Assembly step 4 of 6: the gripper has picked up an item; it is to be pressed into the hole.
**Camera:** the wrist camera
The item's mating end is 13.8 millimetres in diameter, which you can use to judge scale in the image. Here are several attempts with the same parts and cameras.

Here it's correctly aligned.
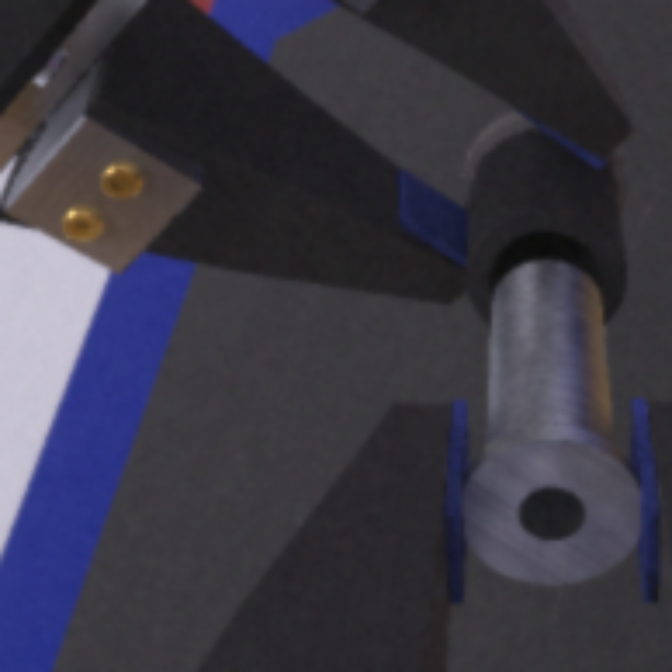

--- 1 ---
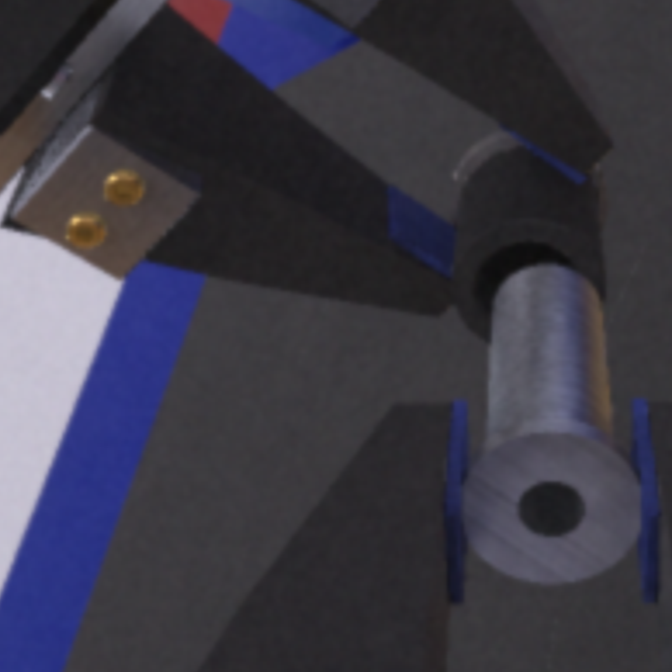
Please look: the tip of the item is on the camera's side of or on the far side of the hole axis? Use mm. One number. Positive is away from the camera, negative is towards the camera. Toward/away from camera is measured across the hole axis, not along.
-3.9

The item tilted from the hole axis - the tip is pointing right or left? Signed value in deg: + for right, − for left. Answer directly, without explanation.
0

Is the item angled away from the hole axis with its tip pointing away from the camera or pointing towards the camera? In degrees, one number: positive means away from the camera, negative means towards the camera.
0

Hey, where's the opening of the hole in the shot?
(528,289)

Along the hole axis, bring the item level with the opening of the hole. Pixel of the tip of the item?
(546,263)

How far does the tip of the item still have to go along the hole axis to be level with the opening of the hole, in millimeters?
11.3 mm

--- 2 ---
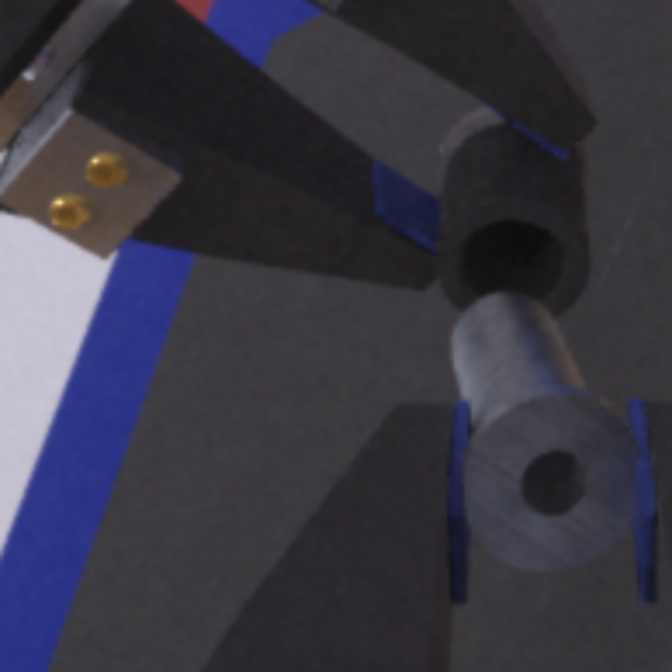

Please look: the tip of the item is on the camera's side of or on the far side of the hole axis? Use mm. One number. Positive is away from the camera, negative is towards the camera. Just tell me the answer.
2.6

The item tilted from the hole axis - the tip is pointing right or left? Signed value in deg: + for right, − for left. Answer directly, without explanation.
-9

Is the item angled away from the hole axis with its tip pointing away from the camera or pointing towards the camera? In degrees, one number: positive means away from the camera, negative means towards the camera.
15

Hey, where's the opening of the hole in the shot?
(512,266)

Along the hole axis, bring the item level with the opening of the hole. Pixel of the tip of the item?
(506,281)

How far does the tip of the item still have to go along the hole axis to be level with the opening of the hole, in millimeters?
13.3 mm

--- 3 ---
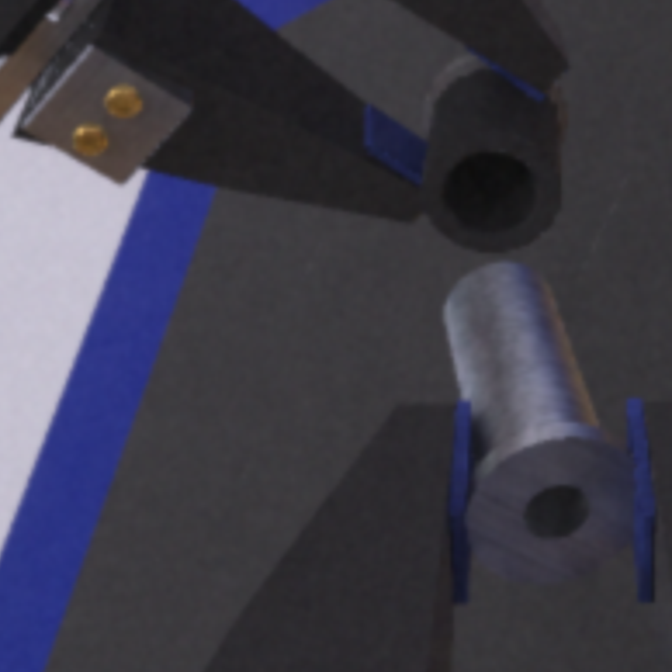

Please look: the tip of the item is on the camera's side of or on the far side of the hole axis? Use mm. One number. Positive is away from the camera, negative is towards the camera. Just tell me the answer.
-2.6

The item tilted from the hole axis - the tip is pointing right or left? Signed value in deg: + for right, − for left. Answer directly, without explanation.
-11

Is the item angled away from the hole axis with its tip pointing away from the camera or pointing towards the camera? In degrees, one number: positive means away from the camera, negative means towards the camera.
1

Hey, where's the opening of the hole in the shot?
(491,194)

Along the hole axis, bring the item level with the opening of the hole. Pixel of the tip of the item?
(503,179)

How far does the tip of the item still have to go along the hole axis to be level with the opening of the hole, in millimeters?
31.2 mm

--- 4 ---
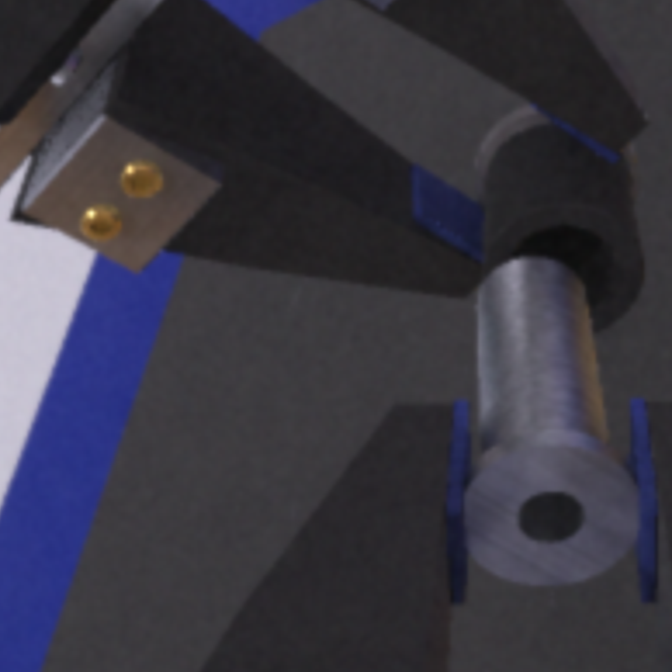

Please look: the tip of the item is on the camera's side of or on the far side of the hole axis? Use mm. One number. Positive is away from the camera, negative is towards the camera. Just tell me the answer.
-0.5

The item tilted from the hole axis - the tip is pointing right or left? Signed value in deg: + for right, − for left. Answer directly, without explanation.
-2

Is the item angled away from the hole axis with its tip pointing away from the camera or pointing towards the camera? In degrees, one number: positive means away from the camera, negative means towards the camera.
-1

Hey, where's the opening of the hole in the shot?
(563,274)

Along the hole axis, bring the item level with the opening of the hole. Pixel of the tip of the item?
(530,272)

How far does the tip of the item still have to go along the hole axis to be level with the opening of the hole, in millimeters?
6.4 mm

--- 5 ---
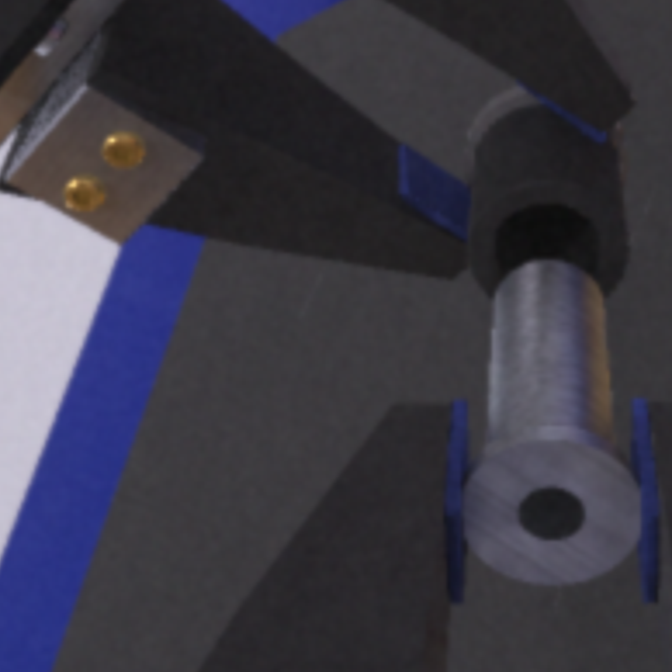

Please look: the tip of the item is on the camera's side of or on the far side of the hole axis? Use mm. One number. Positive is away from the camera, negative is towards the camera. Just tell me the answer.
3.4

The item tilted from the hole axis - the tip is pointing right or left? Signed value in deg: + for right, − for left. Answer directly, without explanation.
0

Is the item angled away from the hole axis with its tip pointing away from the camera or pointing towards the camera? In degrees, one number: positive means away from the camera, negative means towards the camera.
0

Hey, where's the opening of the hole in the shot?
(548,252)

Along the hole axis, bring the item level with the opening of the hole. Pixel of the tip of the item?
(547,275)

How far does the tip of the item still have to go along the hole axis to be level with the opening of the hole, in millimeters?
6.7 mm

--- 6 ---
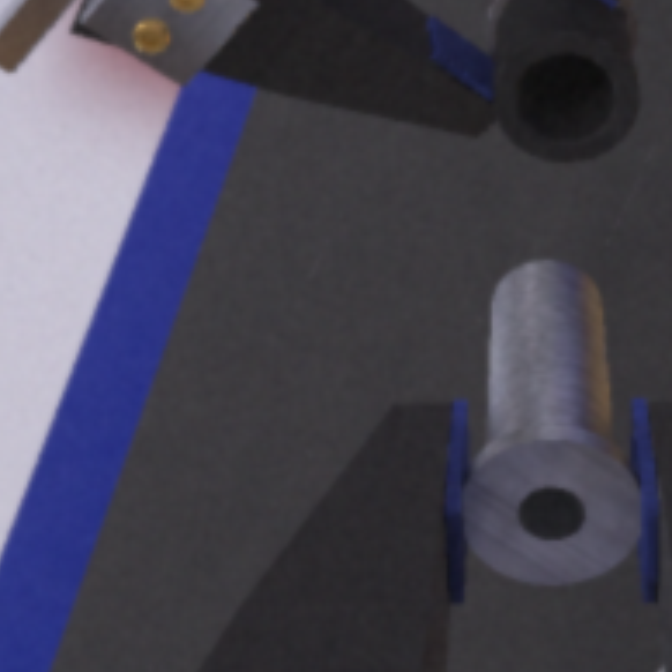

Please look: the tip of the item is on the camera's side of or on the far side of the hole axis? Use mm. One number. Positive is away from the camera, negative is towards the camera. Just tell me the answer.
14.2

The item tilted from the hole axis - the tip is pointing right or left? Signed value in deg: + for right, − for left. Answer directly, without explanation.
0

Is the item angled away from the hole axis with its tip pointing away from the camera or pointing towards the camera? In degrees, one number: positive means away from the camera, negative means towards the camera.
0

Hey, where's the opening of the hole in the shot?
(566,99)

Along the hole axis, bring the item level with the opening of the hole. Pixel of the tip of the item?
(544,186)

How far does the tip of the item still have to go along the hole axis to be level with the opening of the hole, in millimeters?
28.9 mm

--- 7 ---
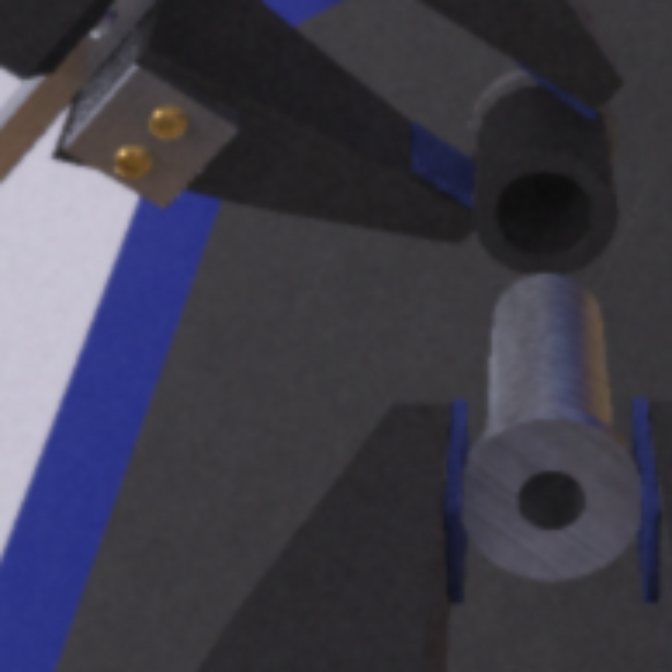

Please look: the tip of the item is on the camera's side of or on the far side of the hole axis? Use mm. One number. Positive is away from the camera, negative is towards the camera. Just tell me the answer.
0.0

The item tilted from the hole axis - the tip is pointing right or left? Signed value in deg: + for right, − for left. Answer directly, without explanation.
0

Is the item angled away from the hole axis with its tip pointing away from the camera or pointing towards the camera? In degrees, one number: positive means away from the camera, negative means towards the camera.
7

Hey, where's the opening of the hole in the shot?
(544,216)

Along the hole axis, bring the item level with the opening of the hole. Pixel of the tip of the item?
(544,216)

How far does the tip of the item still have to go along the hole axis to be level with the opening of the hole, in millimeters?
24.5 mm
